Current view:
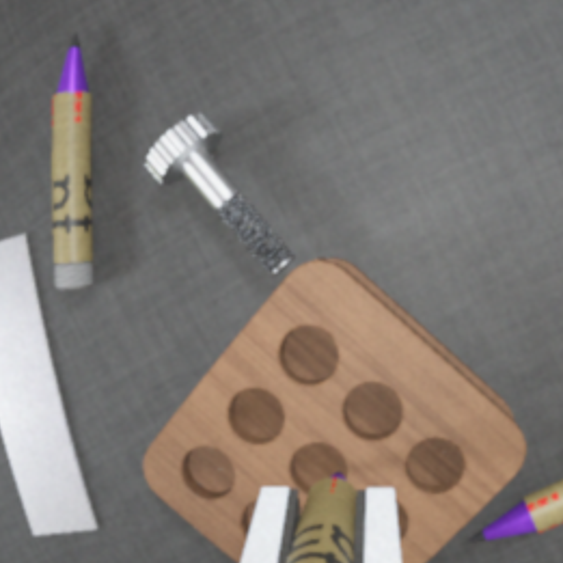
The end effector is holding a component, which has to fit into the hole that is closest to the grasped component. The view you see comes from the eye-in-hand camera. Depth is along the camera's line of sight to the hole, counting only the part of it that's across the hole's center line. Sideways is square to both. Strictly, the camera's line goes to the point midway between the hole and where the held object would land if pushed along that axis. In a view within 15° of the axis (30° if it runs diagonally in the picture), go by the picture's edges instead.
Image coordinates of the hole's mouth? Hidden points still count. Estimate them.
(318, 471)
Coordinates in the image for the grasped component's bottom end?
(339, 473)
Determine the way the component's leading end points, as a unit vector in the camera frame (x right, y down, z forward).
[0.00, -0.21, 0.98]
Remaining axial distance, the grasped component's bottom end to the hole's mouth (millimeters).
1 mm
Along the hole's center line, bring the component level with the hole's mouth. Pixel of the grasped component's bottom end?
(339, 471)
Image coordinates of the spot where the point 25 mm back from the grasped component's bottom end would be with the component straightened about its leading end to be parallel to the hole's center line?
(327, 507)
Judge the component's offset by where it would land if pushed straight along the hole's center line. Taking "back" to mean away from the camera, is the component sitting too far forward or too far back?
too far forward
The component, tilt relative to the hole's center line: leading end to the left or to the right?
Left
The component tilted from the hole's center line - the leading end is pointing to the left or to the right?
Left
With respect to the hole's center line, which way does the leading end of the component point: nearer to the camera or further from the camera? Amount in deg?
Further, 1.3 degrees
